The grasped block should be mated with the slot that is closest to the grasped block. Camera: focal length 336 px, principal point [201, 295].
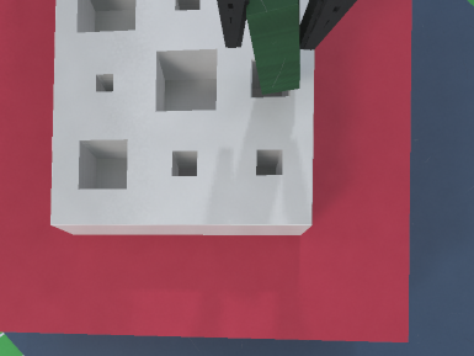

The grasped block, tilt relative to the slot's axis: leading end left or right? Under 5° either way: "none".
Right

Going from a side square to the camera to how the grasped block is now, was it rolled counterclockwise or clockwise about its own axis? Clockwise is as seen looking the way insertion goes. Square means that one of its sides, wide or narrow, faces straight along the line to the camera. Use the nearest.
Clockwise

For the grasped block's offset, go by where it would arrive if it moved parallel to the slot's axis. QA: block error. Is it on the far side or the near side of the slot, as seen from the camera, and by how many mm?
Near side, 1.6 mm

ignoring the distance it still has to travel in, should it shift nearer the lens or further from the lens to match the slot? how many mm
further from the lens, 1.6 mm

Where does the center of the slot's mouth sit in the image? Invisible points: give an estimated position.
[270, 77]

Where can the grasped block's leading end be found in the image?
[281, 73]

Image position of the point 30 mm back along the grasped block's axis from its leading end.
[275, 17]

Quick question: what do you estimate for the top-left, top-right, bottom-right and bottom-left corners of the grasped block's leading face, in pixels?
[262, 59], [300, 51], [299, 88], [262, 95]

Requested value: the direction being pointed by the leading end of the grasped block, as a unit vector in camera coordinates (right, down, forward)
[0.29, 0.02, 0.96]

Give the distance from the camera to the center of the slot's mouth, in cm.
18.4 cm

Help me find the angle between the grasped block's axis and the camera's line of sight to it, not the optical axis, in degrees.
34°

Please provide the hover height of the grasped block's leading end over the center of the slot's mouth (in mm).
5.9 mm

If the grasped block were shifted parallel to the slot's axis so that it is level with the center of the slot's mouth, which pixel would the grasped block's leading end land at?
[278, 82]

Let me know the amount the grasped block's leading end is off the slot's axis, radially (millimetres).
4.4 mm
